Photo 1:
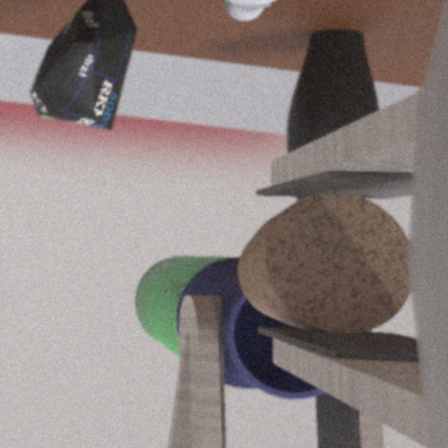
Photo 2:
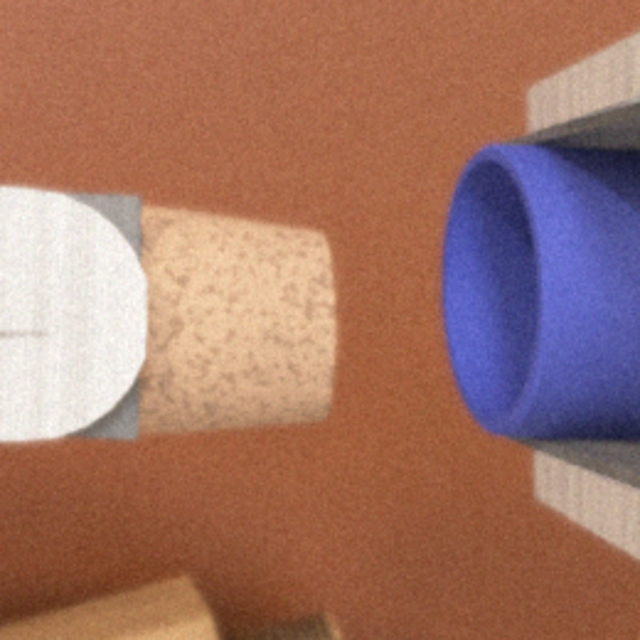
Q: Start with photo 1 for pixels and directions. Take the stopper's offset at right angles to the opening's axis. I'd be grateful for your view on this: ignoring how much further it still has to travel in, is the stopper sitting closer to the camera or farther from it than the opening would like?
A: closer

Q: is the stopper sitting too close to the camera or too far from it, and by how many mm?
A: too close to the camera, 6 mm

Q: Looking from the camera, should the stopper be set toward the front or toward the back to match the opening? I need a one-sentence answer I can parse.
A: It should be set toward the back.

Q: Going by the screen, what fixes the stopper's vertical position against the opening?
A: Bring it lower

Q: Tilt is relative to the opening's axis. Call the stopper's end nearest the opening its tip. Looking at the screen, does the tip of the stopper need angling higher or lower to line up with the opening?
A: Higher
